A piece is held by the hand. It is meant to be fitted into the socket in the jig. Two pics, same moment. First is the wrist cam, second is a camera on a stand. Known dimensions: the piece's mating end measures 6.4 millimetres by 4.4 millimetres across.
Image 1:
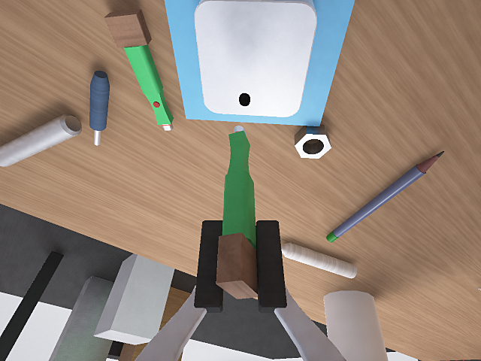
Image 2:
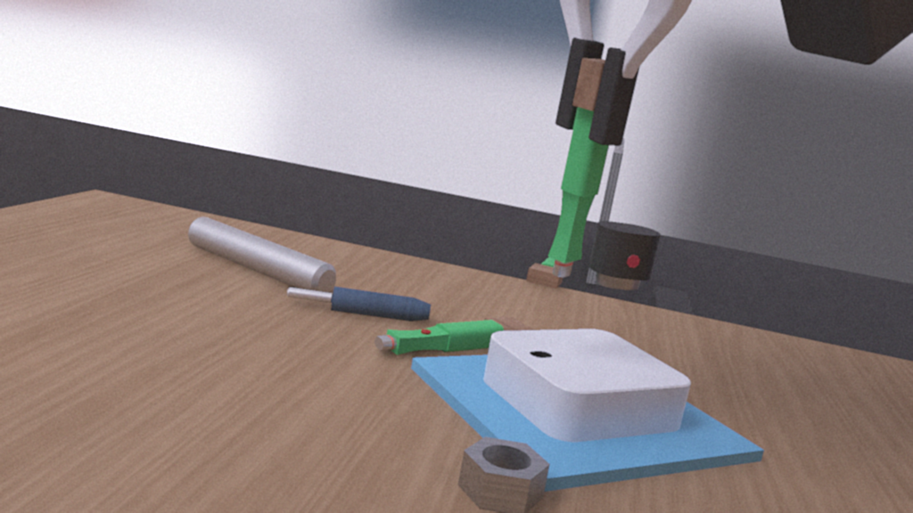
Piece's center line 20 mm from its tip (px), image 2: [574, 213]
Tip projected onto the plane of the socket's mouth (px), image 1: [244, 96]
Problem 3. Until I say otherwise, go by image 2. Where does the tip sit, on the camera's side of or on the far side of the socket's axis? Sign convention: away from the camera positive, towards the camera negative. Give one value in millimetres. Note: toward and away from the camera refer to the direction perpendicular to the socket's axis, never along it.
1.0
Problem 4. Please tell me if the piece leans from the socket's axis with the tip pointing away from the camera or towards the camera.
Away
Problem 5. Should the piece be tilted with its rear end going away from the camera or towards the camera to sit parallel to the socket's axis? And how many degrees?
6 degrees away
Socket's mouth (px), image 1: [244, 99]
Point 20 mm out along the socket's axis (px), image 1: [241, 124]
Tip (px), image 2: [561, 274]
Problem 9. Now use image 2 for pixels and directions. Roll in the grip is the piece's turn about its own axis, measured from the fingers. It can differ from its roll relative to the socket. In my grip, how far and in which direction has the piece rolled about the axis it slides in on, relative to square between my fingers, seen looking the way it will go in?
20° counterclockwise
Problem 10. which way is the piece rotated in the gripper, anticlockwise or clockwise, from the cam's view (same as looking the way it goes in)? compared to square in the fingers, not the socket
anticlockwise
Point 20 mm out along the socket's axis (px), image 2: [552, 294]
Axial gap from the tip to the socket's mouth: 26.7 mm
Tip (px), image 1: [239, 131]
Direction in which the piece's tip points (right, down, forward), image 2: [-0.16, 0.93, 0.33]
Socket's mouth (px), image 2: [540, 354]
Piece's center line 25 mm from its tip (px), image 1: [239, 176]
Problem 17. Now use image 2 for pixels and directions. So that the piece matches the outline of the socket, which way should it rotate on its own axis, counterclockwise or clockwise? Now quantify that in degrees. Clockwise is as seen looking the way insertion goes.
20 degrees clockwise
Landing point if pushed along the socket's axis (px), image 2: [545, 354]
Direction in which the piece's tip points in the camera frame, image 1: [0.00, -0.78, 0.62]
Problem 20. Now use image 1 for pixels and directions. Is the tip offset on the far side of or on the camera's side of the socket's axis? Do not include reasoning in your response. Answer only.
Camera's side
